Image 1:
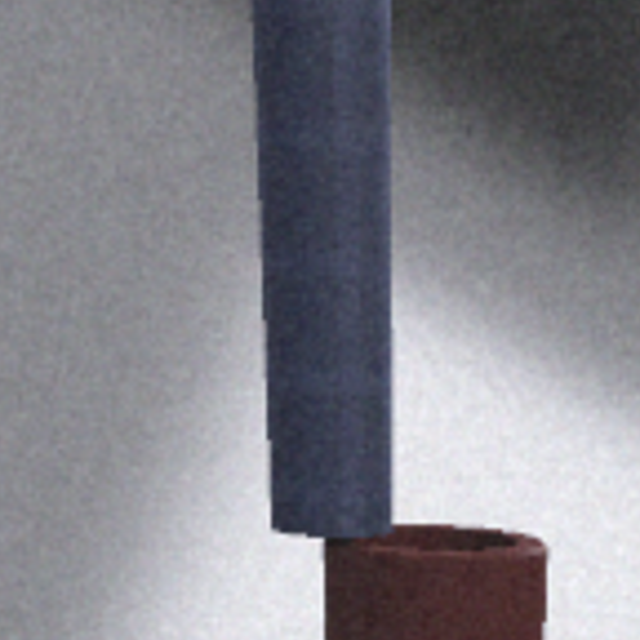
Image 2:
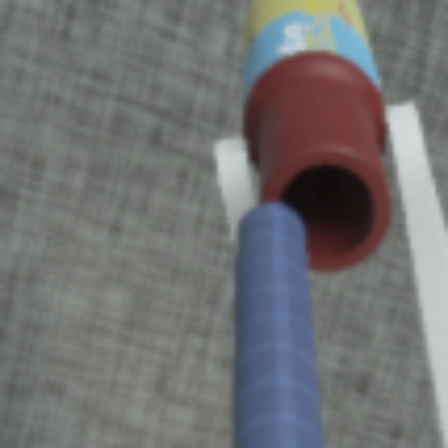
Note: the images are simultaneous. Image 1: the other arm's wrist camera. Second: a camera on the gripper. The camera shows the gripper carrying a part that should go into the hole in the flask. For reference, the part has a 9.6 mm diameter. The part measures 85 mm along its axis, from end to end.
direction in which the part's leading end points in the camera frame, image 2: [-0.10, -0.56, 0.82]
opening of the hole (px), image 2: x=326, y=212
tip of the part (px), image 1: x=332, y=529
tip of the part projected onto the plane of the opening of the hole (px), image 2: x=270, y=234
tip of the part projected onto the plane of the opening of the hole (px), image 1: x=332, y=538
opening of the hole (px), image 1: x=436, y=538
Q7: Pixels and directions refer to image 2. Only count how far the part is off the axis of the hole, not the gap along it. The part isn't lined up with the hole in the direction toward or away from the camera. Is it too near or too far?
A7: Too far
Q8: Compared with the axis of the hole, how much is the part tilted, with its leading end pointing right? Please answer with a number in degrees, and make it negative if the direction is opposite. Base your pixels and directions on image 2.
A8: 0
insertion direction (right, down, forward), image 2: [-0.10, -0.56, 0.82]
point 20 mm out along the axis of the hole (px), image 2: x=333, y=271
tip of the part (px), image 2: x=270, y=236
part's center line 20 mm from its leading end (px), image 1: x=326, y=248
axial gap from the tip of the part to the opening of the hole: 1 mm
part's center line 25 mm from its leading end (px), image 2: x=273, y=315
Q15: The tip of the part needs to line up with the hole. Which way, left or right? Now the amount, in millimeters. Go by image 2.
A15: 8 mm right
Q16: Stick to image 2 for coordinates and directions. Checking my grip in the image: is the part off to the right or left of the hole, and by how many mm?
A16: Left, 8 mm
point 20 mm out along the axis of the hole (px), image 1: x=438, y=264
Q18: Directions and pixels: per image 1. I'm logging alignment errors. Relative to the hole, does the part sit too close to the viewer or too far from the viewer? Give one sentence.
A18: It sits too close to the viewer.
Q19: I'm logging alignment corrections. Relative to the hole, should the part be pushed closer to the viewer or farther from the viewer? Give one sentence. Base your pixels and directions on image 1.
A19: It should be pushed farther from the viewer.
